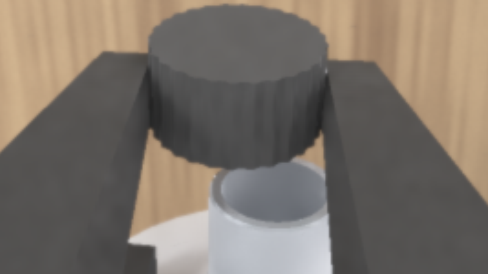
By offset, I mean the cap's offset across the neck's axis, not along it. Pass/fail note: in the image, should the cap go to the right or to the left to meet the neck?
To the right

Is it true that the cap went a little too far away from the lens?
Yes
